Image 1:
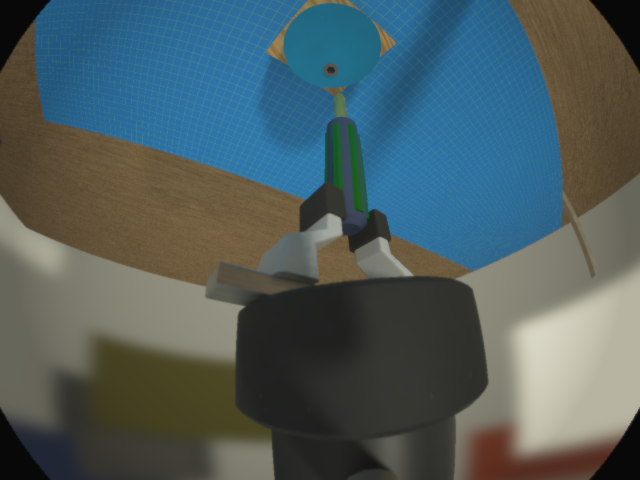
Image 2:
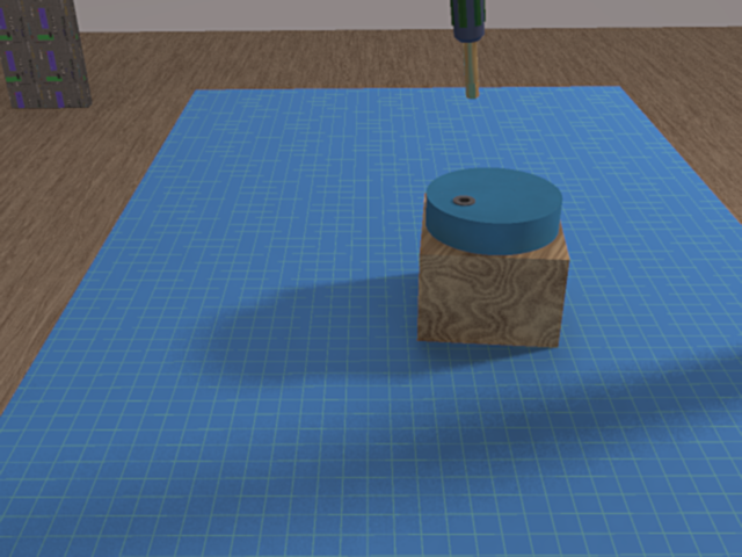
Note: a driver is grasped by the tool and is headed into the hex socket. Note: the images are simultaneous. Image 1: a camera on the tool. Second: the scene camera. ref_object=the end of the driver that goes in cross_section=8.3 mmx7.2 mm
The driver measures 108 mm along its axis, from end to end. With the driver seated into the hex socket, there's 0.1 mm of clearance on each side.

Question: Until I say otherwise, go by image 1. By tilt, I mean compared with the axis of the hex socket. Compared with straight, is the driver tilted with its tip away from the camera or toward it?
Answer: It's tilted with its tip toward the camera.
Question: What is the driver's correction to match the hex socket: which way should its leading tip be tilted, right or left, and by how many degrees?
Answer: Left, 3.7 degrees
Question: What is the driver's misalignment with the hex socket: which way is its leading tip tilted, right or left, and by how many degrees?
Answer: Right, 3.7 degrees
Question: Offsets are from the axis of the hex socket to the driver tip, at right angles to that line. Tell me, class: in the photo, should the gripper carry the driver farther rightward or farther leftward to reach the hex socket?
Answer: It should carry it farther leftward.
